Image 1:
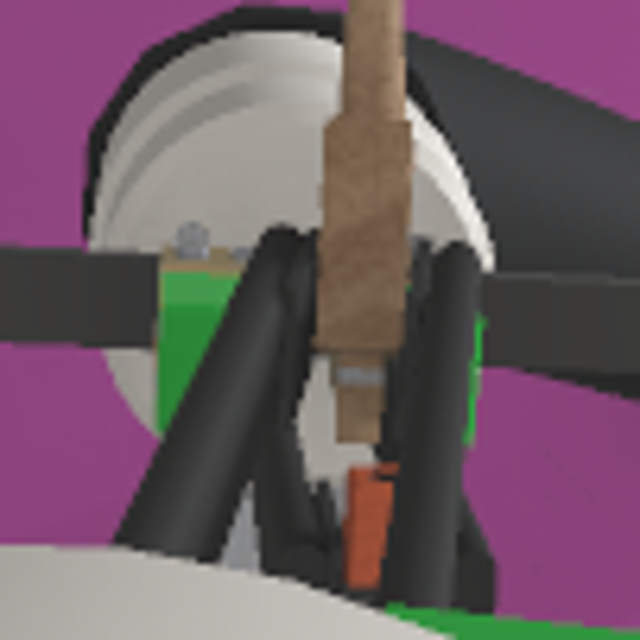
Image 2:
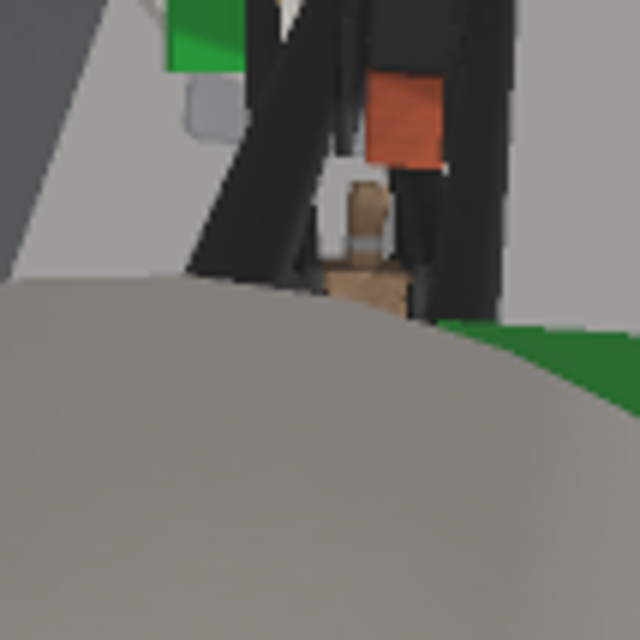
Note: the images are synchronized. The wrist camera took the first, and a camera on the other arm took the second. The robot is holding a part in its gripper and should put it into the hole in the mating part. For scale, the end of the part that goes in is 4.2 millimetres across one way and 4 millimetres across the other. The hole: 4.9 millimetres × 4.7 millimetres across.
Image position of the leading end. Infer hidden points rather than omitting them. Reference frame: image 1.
(358, 442)

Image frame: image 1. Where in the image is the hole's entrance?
(394, 477)

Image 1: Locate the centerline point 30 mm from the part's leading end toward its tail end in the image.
(370, 120)

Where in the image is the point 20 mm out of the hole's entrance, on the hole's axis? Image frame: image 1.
(409, 263)

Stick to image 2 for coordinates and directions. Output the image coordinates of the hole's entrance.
(406, 156)

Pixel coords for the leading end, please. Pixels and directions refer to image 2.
(369, 183)

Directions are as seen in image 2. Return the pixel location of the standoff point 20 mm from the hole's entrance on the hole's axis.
(396, 341)

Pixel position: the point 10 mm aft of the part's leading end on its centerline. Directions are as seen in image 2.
(363, 281)

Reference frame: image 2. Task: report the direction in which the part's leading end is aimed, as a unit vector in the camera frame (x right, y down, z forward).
[0.07, -1.00, 0.01]

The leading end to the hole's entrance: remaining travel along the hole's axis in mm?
3.0 mm

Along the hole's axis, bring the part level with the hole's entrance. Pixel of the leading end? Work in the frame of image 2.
(371, 154)

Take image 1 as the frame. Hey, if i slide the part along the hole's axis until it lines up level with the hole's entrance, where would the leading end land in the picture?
(355, 474)

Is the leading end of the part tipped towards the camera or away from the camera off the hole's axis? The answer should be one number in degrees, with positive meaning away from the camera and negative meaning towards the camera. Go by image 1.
-14

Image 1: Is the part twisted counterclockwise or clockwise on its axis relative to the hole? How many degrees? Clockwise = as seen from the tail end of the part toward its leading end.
Can't tell exactly from this view: probably between 31 deg clockwise and 34 deg counterclockwise. A closer look or another angle would help.

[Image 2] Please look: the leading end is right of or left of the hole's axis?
left

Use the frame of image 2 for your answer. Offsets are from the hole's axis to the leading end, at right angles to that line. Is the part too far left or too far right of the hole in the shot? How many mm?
Left, 3.6 mm

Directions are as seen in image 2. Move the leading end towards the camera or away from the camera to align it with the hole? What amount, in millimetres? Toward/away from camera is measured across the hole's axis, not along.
away, 0.1 mm
